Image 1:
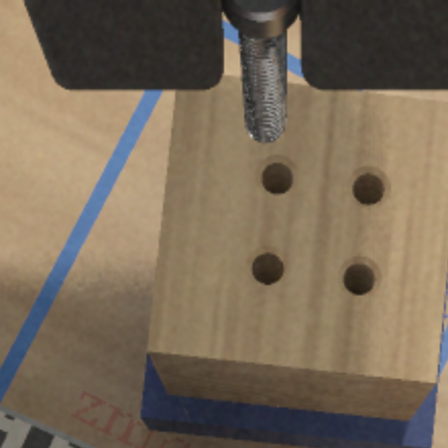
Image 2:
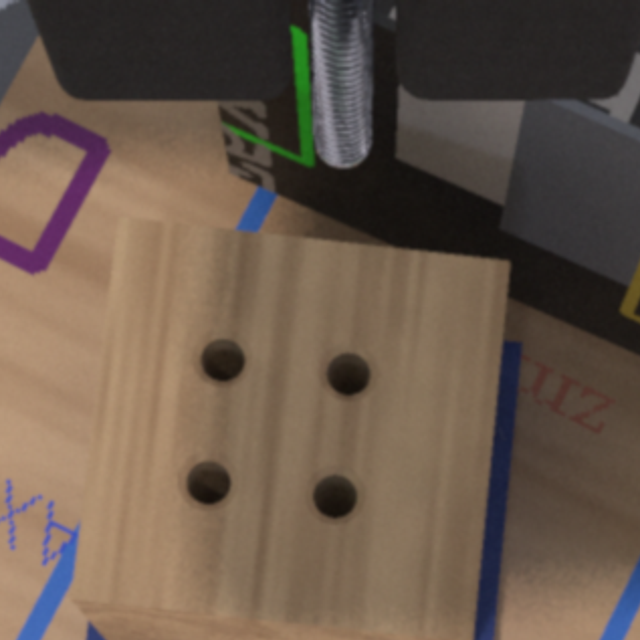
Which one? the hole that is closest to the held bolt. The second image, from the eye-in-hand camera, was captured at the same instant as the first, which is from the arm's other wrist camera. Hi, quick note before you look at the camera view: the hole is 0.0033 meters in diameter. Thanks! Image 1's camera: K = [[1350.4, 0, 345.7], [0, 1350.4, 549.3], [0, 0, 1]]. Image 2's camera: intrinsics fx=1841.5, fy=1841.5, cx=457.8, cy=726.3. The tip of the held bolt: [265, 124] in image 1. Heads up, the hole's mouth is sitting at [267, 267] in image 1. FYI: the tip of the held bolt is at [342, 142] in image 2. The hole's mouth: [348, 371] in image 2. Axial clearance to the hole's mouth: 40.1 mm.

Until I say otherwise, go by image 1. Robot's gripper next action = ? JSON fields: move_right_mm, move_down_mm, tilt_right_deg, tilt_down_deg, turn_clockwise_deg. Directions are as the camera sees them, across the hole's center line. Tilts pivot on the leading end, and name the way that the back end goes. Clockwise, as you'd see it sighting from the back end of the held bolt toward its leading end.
{"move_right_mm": 0.0, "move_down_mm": 0.0, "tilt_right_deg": 0, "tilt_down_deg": 0, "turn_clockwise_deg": 0}
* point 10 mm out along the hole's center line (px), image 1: [267, 240]
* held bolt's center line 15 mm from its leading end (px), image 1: [262, 35]
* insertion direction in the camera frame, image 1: [-0.05, 0.05, 1.00]
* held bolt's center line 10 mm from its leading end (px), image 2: [342, 52]
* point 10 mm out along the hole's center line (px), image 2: [347, 327]
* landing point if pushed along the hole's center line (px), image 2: [347, 372]
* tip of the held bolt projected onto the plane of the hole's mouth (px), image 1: [268, 266]
